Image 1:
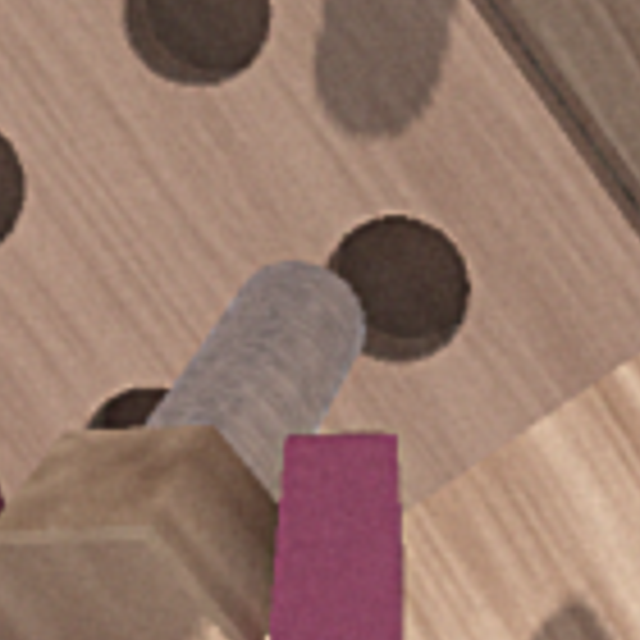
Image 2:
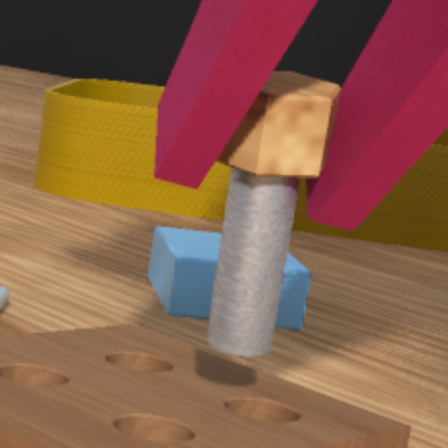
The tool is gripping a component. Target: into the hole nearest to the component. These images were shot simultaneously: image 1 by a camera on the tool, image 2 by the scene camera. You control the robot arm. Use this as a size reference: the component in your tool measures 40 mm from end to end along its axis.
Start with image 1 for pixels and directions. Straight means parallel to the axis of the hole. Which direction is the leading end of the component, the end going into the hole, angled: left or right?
right
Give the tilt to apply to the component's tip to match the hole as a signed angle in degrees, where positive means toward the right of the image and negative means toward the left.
-3°
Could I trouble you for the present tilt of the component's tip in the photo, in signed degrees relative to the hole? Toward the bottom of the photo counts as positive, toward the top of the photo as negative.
-10°
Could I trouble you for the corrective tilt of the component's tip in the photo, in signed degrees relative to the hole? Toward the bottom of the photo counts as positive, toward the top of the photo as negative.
+10°
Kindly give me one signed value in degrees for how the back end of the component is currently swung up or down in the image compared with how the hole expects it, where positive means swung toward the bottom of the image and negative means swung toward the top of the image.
+10°
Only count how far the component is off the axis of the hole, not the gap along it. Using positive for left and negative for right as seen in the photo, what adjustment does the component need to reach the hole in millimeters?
-5.2 mm
